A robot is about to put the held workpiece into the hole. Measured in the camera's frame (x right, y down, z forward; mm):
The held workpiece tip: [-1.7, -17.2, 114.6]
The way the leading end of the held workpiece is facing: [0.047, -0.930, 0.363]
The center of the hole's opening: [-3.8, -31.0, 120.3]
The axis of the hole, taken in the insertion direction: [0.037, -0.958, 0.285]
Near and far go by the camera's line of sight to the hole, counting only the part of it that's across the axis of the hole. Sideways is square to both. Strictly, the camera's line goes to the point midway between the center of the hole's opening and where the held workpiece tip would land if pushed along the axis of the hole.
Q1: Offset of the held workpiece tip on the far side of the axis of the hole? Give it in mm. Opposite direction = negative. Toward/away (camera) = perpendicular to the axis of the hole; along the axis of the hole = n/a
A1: -1.6

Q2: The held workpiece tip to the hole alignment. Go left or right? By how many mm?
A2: left, 2.6 mm

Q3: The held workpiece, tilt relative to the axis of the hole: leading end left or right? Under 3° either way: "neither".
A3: neither

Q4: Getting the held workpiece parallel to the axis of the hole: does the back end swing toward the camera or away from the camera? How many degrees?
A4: away, 5°
